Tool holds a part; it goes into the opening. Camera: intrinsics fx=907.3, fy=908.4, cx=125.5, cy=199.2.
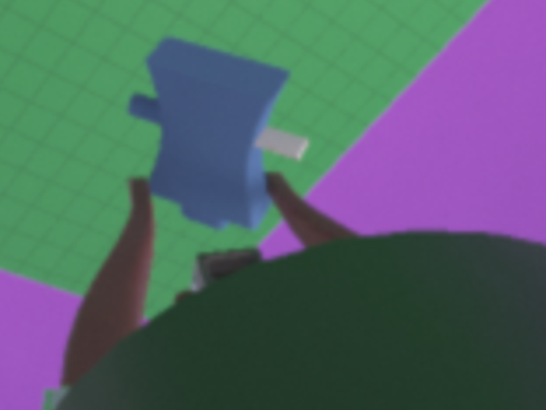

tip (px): (205,216)
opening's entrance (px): (232,265)
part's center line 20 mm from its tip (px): (210,148)
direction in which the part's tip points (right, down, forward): [0.01, 0.73, 0.69]
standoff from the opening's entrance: 13 mm
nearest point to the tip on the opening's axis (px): (239,229)
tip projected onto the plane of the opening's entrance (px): (199,252)
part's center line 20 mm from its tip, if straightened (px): (215,151)
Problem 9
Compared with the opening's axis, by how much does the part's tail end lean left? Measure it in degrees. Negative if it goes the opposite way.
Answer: +3.2
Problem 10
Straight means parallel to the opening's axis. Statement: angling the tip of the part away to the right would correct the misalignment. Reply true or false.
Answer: false
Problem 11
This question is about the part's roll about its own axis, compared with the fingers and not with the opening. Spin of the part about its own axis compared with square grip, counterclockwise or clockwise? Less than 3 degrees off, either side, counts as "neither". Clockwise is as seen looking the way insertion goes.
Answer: clockwise
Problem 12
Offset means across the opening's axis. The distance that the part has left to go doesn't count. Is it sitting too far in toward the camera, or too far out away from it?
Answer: Too far out away from it
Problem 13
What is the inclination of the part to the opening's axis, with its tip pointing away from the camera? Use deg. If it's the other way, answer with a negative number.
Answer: -2.0
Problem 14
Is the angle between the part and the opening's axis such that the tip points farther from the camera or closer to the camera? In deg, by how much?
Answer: 2.0 degrees closer
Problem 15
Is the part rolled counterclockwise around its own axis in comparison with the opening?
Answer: no
